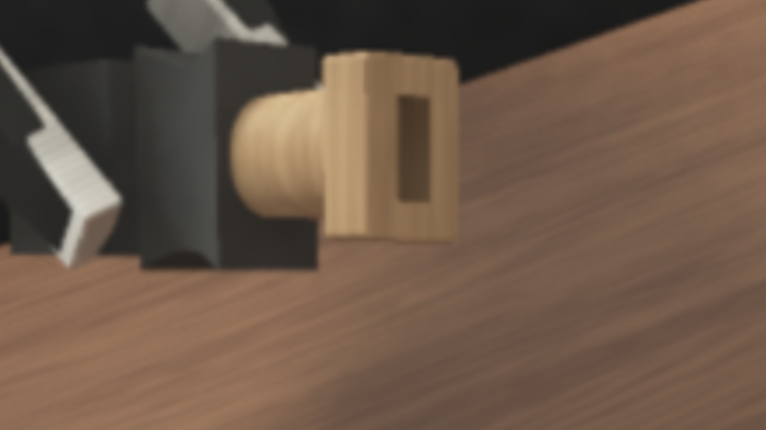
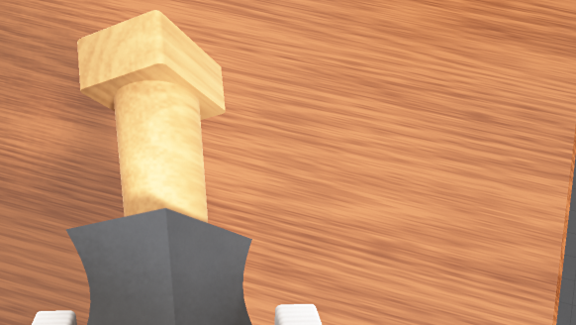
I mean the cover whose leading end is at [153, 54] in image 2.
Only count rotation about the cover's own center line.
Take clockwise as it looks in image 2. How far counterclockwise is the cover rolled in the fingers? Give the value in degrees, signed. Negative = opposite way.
26

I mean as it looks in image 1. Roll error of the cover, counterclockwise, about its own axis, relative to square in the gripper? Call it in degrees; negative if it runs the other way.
-26

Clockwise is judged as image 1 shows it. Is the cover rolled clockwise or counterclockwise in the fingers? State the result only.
clockwise

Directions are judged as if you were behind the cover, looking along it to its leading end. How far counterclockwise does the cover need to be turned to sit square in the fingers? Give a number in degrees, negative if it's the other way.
-26
